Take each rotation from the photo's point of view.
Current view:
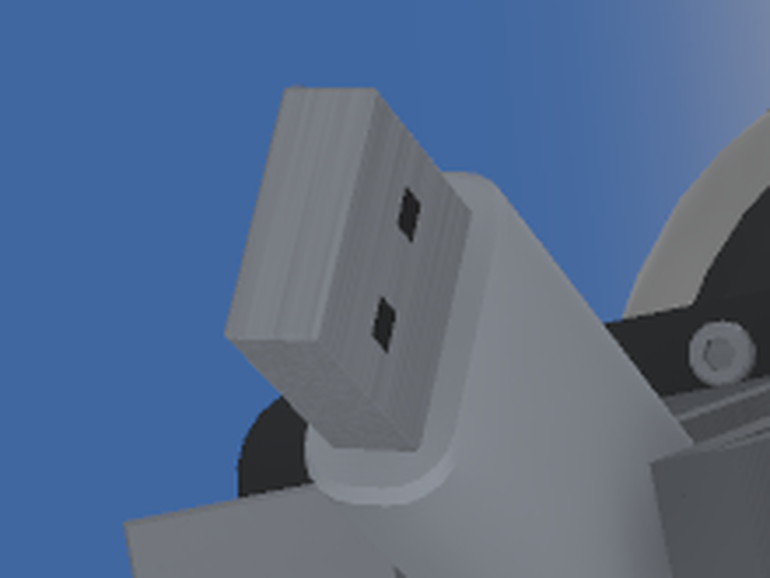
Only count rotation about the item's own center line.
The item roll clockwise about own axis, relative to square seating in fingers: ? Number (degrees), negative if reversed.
+14.3
